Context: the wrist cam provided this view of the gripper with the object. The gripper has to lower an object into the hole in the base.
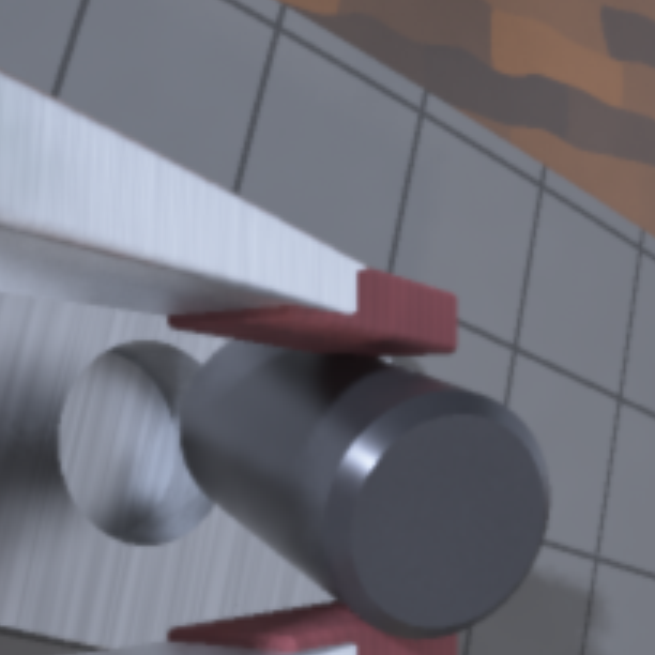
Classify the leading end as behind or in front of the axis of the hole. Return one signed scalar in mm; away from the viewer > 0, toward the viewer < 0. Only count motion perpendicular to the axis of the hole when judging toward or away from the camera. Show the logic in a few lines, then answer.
Leading end at (266, 421), hole at (149, 442)
Gap along the axis ≈ 29.7 mm
Pushed straight in, it lands at (150, 428)
Its miss has a component of 1.8 px away from the viewer
Scale that way ≈ 5.54 px/mm
Offset = 1.8 / 5.54 = 0.3 mm
Answer: 0.3

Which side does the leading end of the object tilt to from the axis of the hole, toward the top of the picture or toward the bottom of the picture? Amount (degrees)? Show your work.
Leading end at (266, 421)
50 mm back along its center line: (445, 519)
If it were straight, that would be at (556, 406)
The difference has a component of 106.1 px toward the bottom of the picture
At about 9.85 px/mm, that's 106.1 / 9.85 = 10.8 mm
Its tail end leans asin(10.8 / 50) = 12° that way, so its leading end points toward the top of the picture
Answer: Up, 12°

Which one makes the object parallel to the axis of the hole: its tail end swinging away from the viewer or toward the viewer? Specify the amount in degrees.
Away, 17°
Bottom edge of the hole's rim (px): (154, 545)
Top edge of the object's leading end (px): (269, 341)
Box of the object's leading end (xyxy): [189, 341, 340, 499]
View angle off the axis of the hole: 32°
